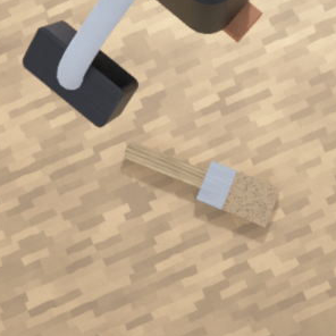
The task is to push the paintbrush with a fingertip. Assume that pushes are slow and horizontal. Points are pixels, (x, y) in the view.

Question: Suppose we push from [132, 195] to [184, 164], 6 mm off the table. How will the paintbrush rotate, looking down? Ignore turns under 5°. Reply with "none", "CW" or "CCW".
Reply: CW
